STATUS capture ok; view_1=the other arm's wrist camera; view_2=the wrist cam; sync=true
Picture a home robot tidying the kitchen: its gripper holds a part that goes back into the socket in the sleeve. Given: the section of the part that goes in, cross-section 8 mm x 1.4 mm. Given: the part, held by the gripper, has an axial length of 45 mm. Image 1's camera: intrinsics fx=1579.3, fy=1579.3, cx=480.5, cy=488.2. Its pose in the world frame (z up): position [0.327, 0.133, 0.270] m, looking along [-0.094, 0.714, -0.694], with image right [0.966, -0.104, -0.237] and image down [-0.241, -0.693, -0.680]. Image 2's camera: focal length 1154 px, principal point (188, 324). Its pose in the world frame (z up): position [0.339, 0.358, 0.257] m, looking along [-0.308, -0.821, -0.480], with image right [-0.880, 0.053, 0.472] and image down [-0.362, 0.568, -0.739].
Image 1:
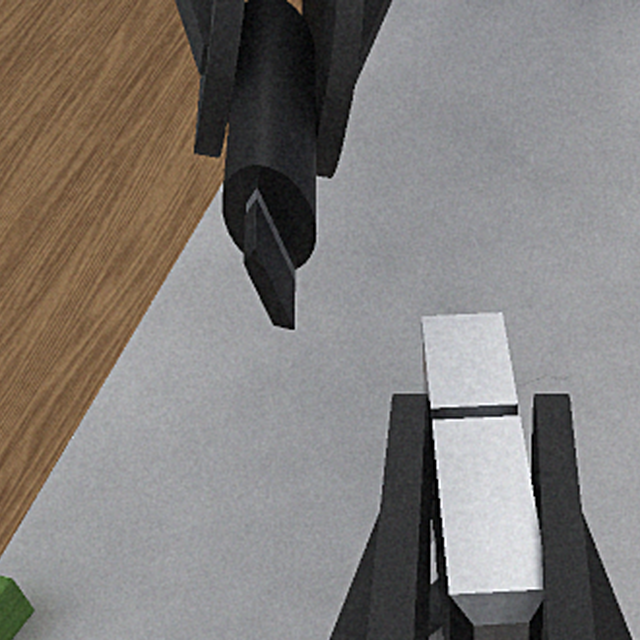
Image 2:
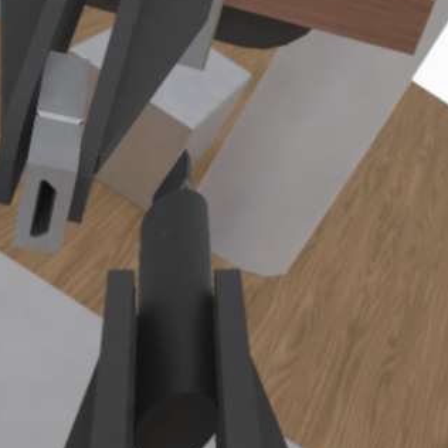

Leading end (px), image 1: (266, 292)
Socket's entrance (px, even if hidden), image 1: (462, 382)
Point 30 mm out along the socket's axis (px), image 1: (438, 197)
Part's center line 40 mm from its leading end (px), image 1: (275, 65)
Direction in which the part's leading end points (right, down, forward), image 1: [0.08, 0.63, -0.77]
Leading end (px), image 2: (173, 174)
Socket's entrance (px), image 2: (43, 210)
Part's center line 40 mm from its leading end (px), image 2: (175, 391)
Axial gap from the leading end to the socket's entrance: 0 mm
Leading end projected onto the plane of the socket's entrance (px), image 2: (173, 173)
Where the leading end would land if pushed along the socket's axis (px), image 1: (266, 293)

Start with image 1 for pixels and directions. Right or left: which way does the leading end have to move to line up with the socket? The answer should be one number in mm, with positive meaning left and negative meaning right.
-15

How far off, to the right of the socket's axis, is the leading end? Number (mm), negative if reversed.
-15

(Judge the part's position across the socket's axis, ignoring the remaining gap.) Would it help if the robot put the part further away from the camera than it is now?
Yes

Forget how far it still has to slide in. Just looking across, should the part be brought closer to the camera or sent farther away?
farther away

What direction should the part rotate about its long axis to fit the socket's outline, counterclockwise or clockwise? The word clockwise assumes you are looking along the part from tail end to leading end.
Counterclockwise

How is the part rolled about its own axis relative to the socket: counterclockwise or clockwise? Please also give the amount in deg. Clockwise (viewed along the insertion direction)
Clockwise, 17°

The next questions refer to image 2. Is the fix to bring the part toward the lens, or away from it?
Away from the lens, 7 mm.

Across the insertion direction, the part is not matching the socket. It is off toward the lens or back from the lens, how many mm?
Toward the lens, 7 mm.
